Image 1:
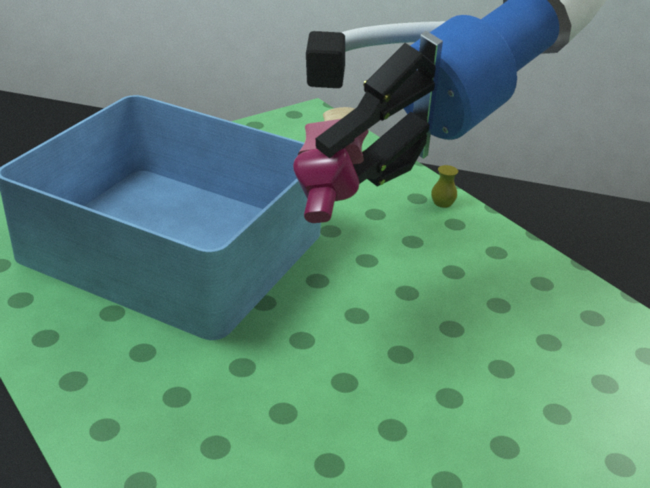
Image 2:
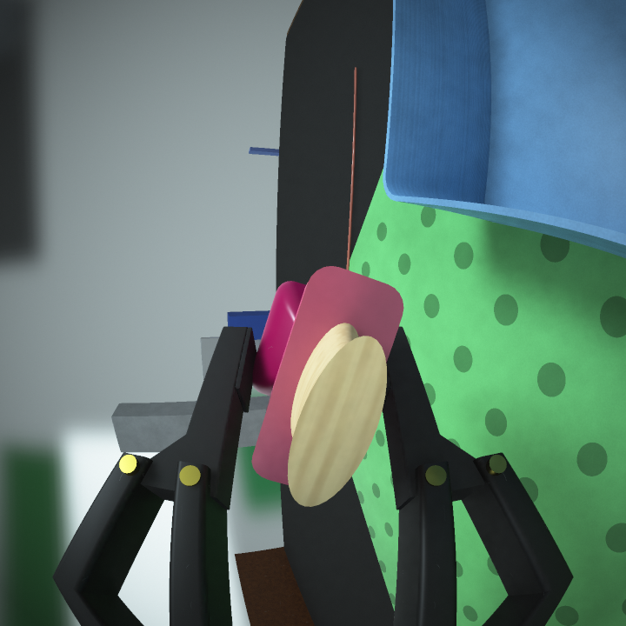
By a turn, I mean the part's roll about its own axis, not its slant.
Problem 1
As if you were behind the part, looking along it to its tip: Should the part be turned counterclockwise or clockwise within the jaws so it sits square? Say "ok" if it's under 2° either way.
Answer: counterclockwise
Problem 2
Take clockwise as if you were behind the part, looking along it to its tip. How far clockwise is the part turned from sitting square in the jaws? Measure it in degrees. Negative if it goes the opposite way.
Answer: +18
